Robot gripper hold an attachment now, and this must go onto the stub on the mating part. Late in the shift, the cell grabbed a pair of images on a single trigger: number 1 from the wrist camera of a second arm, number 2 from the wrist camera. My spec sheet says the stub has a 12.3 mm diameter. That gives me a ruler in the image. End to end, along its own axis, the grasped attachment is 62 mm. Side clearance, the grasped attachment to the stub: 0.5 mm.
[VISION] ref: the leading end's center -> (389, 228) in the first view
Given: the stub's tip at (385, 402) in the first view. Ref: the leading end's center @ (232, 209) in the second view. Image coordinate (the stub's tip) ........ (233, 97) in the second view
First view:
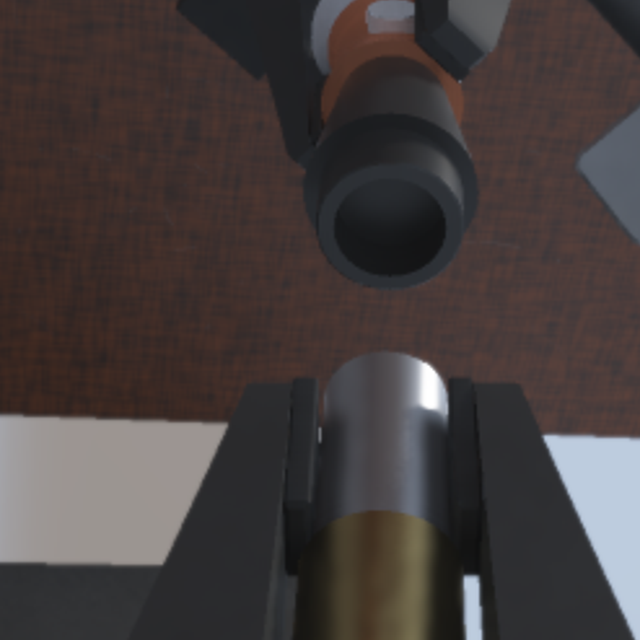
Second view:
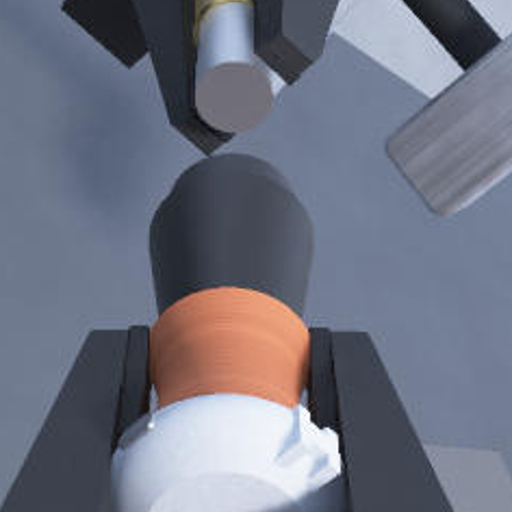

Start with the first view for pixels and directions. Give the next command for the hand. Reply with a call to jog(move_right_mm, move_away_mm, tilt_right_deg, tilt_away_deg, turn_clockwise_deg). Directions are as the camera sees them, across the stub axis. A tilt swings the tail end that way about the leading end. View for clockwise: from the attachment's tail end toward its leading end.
jog(0.1, 0.0, 0, 0, 0)
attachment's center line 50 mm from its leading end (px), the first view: (393, 56)
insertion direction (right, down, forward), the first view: [-0.01, 0.53, -0.85]
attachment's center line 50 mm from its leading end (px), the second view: (227, 452)
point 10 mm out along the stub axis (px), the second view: (233, 126)
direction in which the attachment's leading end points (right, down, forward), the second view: [0.02, -0.53, 0.85]
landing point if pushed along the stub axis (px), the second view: (233, 97)
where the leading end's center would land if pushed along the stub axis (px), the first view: (384, 402)
